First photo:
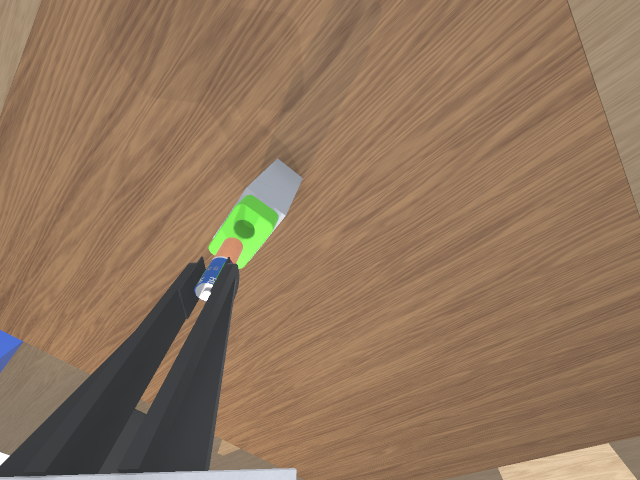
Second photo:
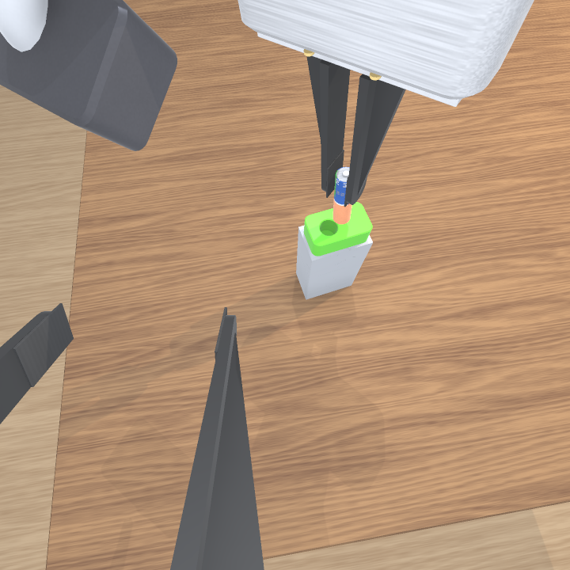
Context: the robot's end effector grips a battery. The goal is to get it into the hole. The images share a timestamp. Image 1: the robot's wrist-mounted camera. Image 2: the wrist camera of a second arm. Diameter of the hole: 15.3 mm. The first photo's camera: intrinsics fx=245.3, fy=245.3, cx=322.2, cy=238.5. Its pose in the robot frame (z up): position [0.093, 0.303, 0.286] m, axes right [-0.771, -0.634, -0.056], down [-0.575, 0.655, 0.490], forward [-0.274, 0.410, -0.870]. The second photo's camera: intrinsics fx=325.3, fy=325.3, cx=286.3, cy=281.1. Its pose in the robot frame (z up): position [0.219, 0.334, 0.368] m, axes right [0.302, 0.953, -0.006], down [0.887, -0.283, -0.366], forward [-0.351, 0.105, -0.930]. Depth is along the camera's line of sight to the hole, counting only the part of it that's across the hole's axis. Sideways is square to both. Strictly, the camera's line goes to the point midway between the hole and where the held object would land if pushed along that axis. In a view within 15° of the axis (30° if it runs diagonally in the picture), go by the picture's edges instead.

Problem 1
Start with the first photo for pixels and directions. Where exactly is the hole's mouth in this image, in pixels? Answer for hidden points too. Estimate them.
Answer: x=244, y=229
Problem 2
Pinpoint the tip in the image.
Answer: x=233, y=245
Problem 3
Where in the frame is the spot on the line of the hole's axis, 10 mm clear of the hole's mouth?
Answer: x=239, y=236
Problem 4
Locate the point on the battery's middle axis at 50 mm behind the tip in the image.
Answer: x=207, y=292
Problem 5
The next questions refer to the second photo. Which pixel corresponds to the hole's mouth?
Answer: x=328, y=227
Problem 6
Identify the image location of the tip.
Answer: x=341, y=217
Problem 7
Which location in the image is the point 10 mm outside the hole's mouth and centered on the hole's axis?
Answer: x=330, y=220
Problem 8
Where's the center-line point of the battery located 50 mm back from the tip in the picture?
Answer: x=345, y=174
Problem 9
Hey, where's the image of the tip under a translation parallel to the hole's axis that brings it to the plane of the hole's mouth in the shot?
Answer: x=339, y=223
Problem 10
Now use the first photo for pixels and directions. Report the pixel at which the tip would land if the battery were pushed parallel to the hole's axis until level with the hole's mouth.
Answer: x=237, y=239
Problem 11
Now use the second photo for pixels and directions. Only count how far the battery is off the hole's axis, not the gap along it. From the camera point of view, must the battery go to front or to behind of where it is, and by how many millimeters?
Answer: To front, 6 mm
